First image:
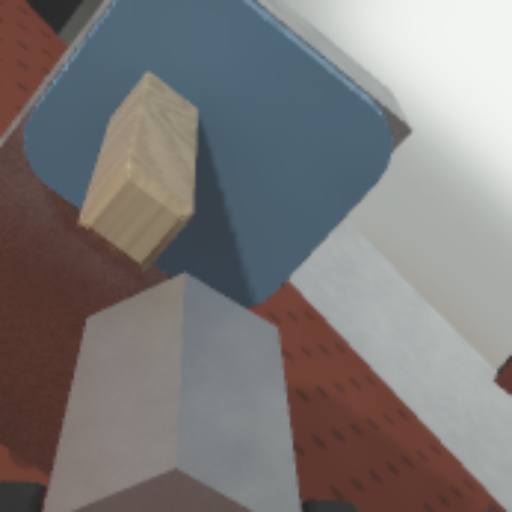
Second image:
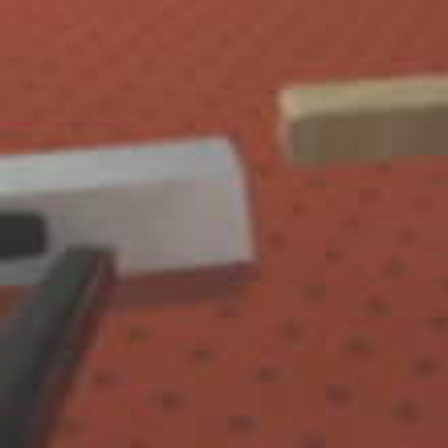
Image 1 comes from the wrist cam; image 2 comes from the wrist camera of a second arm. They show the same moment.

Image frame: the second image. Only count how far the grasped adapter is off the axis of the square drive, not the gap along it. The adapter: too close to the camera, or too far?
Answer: Too close

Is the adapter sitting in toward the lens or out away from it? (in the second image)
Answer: in
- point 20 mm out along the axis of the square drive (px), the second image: [185, 135]
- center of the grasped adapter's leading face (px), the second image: [235, 217]

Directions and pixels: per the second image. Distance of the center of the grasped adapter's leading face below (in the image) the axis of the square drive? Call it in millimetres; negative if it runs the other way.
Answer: 16.7

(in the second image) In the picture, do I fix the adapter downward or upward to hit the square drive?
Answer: Fix it upward in the picture.
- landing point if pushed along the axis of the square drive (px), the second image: [302, 211]
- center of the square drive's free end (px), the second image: [283, 127]
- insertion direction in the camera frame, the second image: [0.96, -0.08, 0.28]
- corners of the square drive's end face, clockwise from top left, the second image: [278, 93], [291, 117], [288, 163], [276, 137]
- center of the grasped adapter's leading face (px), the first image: [179, 370]
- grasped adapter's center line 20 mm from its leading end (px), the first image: [176, 444]
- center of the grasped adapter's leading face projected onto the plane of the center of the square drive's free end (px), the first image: [182, 330]

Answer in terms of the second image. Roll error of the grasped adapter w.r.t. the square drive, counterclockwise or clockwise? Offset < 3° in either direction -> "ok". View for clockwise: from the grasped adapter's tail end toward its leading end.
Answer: counterclockwise
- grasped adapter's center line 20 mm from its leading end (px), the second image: [131, 228]
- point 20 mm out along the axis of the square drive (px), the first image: [125, 275]
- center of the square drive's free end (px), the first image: [134, 222]

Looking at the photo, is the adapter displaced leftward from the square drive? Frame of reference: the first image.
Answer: No

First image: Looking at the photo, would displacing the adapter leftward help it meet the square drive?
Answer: Yes
